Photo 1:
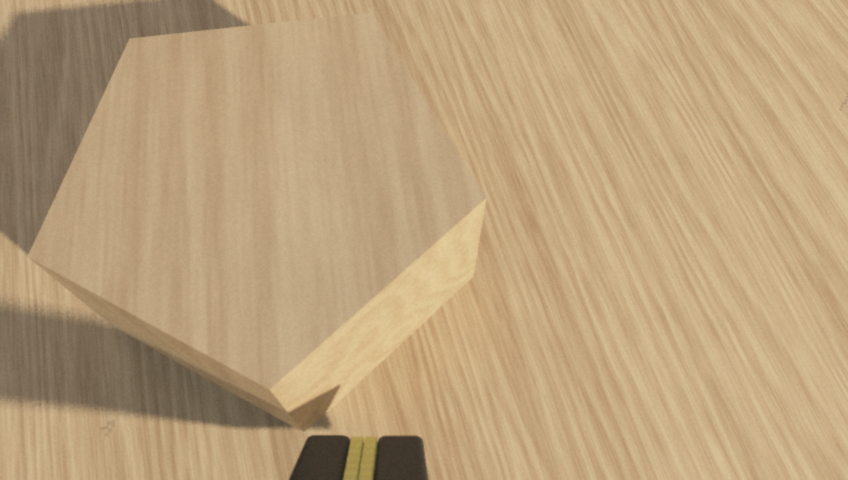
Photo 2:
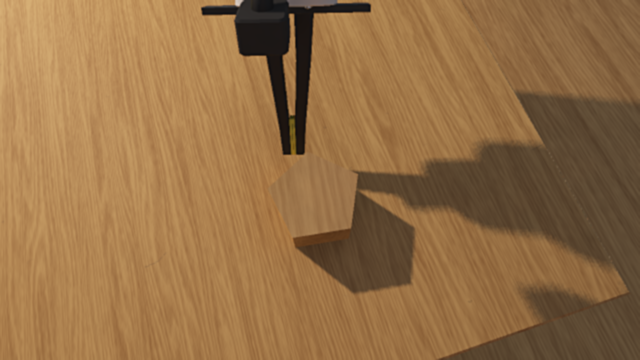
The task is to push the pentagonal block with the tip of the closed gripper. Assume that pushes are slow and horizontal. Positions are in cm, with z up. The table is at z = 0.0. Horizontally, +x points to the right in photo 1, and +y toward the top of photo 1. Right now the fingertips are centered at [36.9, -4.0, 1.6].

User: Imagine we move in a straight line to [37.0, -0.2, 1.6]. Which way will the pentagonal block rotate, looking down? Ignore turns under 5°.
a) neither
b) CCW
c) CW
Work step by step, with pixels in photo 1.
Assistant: The push goes from [365, 464] to [379, 260].
In photo 1, it goes mostly up.
The center of mass is at [277, 211].
The push's line passes right of the center of mass.
Pushing up, right of the center of mass, turns it counterclockwise.
Answer: b
